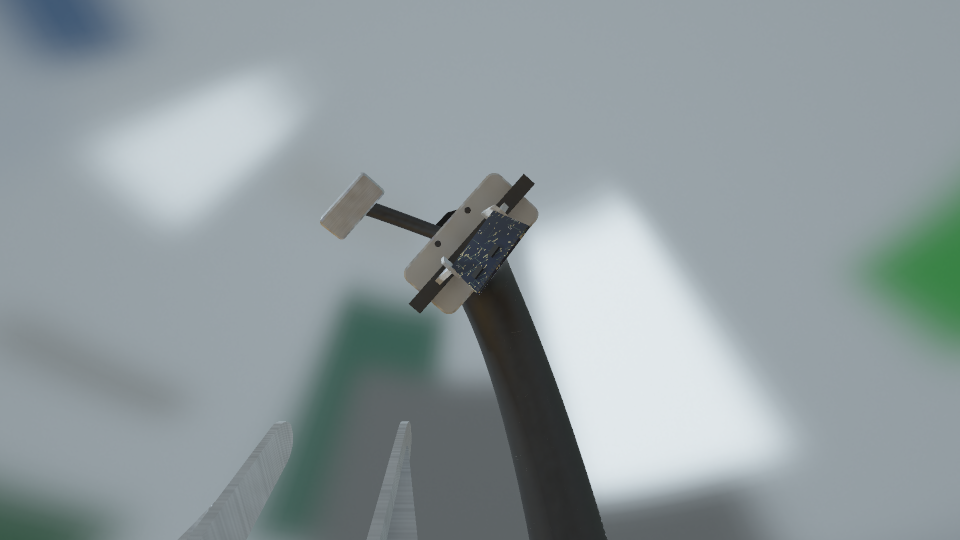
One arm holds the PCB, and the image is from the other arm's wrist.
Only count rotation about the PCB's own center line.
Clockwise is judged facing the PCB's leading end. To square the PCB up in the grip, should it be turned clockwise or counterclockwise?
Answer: clockwise
